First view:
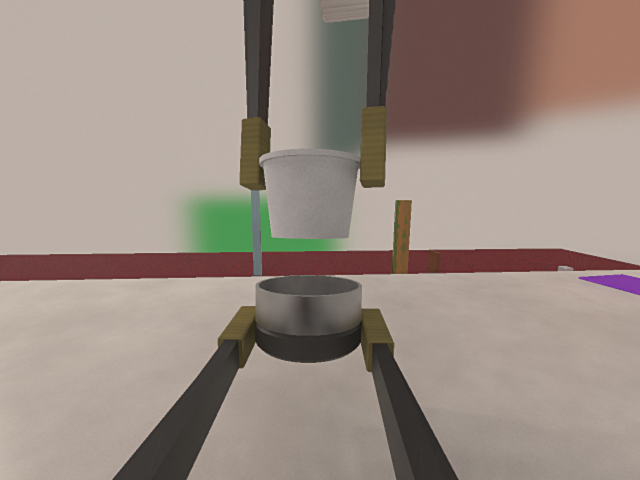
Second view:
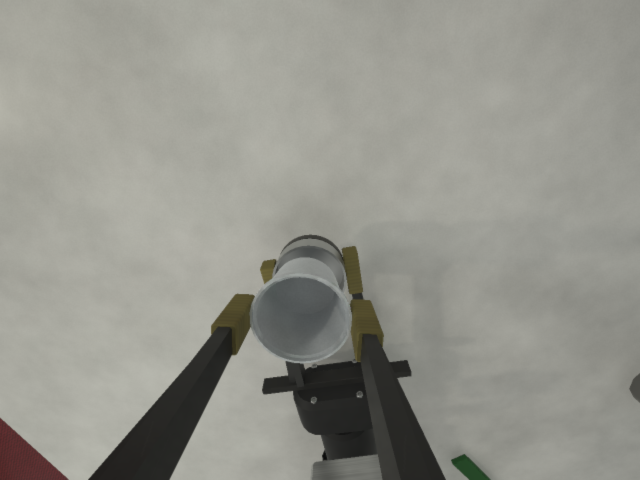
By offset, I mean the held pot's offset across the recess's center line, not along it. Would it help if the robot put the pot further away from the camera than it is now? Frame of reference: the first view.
No

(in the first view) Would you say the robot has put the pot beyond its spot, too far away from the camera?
Yes
